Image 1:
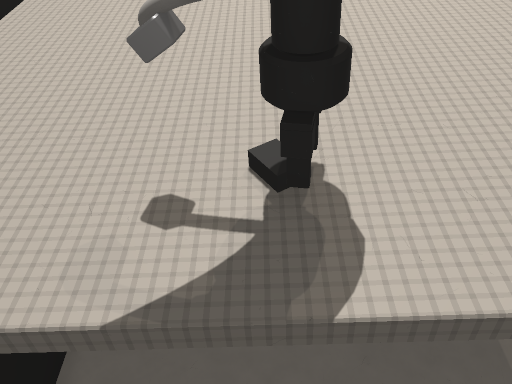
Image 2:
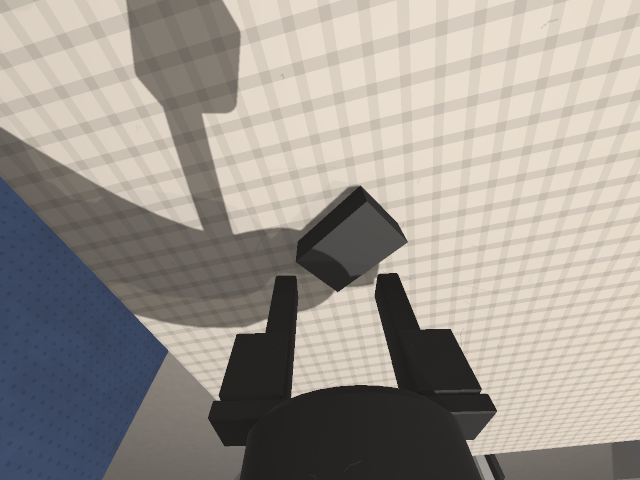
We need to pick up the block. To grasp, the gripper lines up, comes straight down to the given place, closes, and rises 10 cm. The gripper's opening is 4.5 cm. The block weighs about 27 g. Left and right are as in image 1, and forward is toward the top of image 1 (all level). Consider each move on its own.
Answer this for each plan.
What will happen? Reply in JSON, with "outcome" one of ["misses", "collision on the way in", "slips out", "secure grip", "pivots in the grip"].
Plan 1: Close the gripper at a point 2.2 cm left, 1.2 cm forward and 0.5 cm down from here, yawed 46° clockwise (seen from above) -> {"outcome": "secure grip"}
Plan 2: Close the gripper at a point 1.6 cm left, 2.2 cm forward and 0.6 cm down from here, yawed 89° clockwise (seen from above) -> {"outcome": "collision on the way in"}
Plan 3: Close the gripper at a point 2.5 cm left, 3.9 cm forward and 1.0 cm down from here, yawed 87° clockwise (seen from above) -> {"outcome": "slips out"}
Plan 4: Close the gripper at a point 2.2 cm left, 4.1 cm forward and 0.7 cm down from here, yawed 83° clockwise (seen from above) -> {"outcome": "slips out"}
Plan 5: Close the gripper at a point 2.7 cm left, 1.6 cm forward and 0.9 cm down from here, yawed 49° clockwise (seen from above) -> {"outcome": "secure grip"}
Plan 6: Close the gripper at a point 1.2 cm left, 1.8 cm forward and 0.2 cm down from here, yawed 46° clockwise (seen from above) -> {"outcome": "collision on the way in"}
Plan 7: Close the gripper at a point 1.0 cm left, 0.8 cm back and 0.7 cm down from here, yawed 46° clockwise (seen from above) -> {"outcome": "secure grip"}
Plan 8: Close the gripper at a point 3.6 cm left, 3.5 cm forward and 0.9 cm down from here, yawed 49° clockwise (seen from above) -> {"outcome": "secure grip"}
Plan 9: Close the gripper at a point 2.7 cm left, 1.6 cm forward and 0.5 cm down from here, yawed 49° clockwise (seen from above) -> {"outcome": "secure grip"}
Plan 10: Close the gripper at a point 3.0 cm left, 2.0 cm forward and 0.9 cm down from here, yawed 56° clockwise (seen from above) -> {"outcome": "secure grip"}
